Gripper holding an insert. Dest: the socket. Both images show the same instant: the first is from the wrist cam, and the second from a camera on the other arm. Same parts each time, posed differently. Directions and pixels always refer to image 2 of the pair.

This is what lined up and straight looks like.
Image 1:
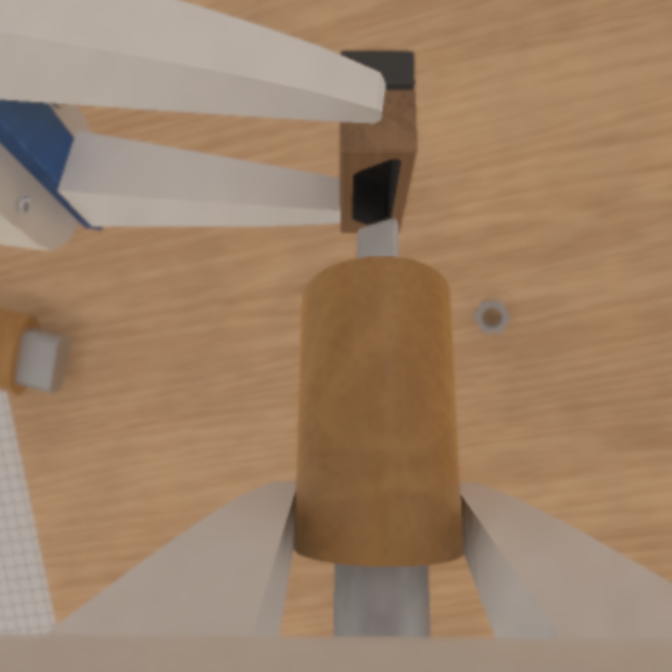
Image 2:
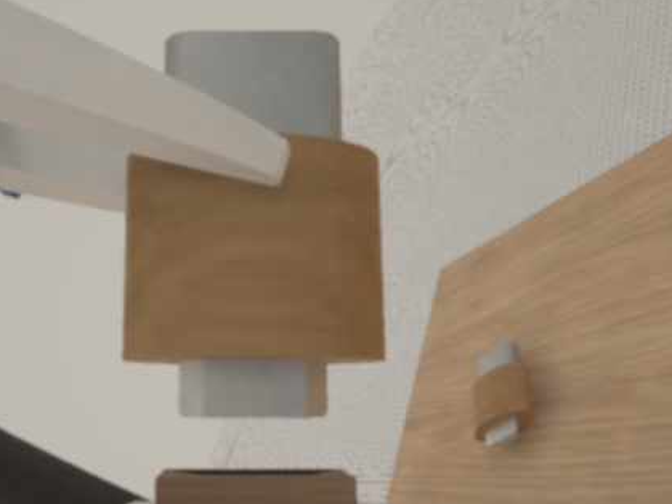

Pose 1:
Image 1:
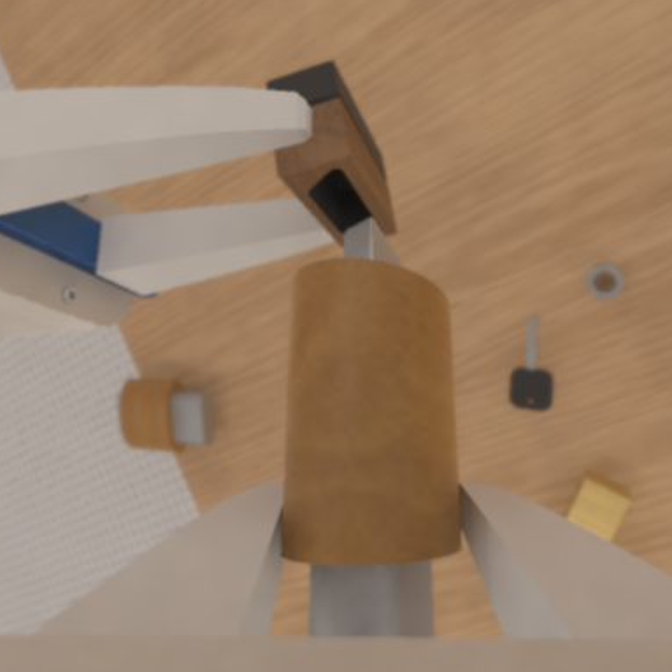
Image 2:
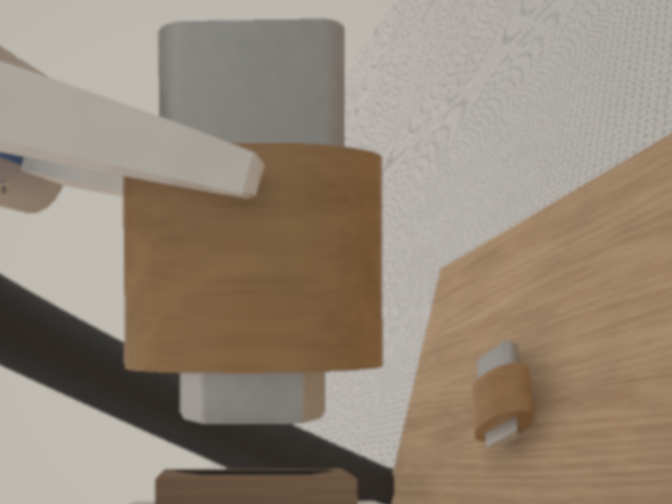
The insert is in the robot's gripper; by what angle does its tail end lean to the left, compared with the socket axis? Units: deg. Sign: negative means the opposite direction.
0
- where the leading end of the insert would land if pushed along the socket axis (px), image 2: (253, 469)

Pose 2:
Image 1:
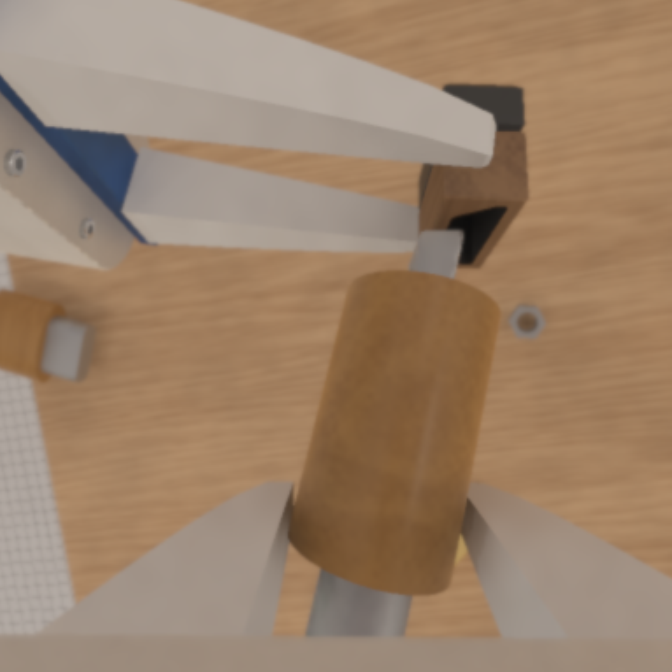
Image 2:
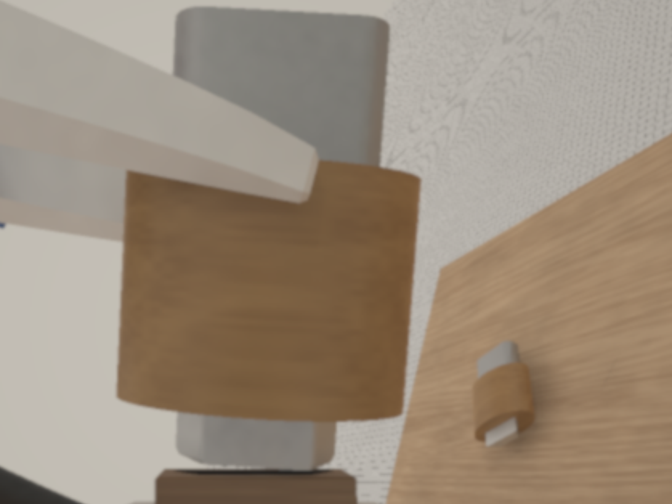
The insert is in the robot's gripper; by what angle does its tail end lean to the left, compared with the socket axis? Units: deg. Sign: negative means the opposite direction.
-4
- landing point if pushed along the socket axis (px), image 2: (255, 476)

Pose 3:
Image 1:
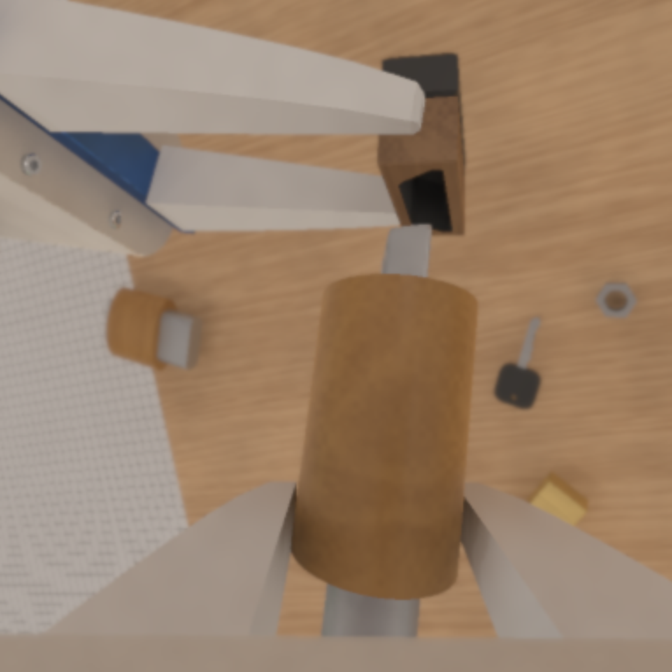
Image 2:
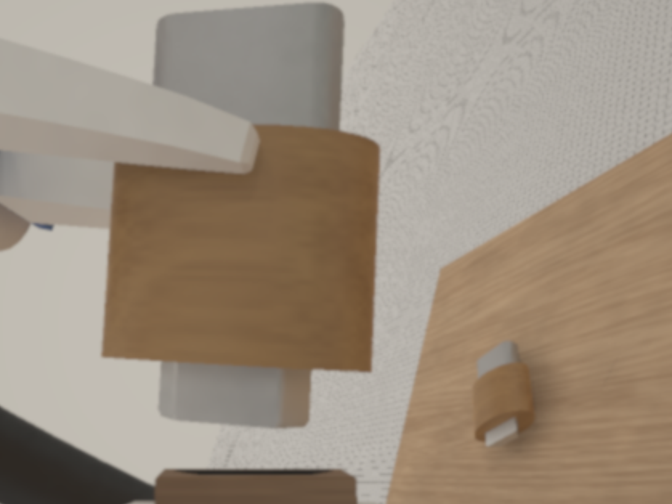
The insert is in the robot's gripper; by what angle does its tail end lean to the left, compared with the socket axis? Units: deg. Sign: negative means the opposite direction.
-3
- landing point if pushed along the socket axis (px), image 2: (228, 474)

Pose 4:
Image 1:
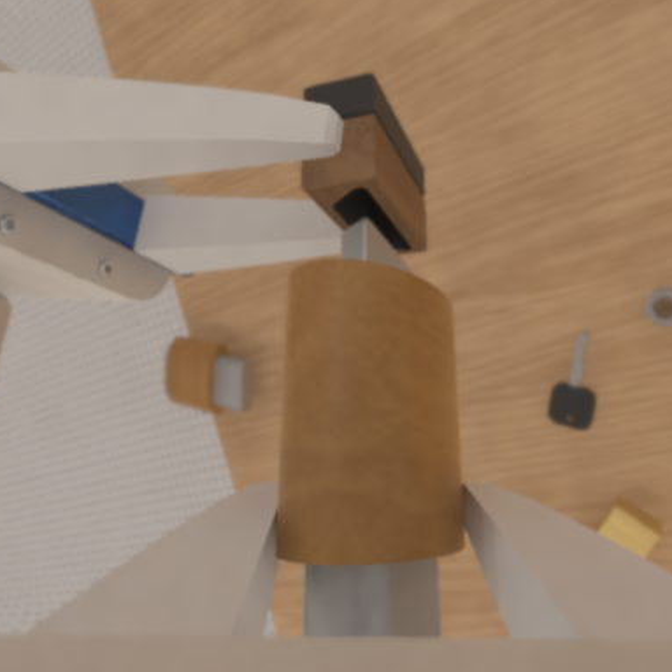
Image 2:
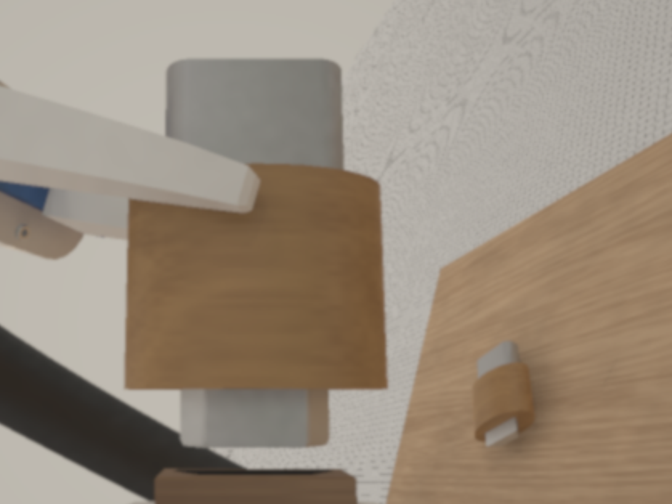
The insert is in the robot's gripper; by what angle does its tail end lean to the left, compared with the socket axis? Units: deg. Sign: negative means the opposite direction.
0
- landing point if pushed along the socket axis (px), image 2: (255, 471)

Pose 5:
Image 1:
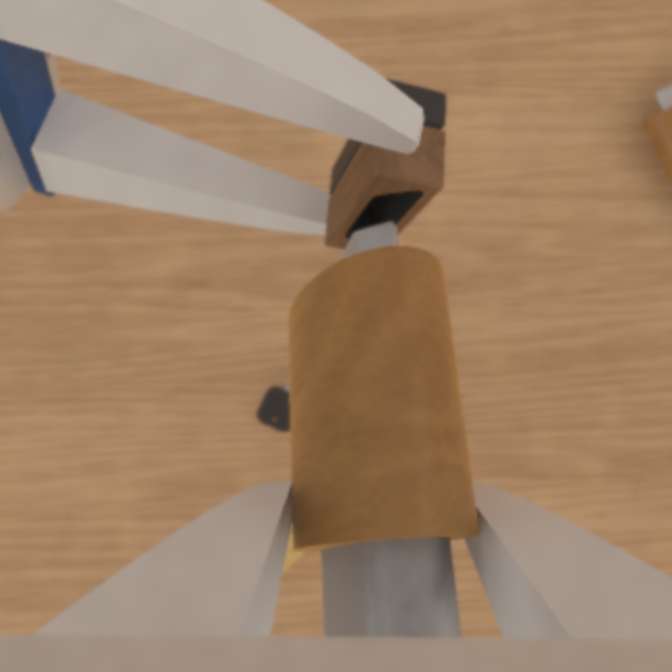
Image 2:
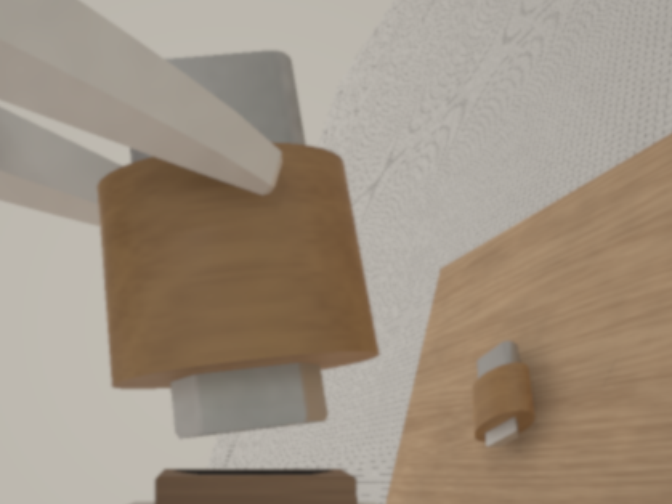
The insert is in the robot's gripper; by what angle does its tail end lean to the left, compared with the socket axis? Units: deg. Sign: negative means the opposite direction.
7
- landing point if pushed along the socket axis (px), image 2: (254, 474)
